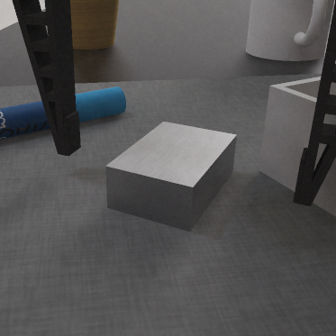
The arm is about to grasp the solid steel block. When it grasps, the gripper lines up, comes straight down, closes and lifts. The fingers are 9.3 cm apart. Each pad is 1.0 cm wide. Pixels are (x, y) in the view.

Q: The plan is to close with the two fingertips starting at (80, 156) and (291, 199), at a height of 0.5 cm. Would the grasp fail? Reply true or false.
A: false
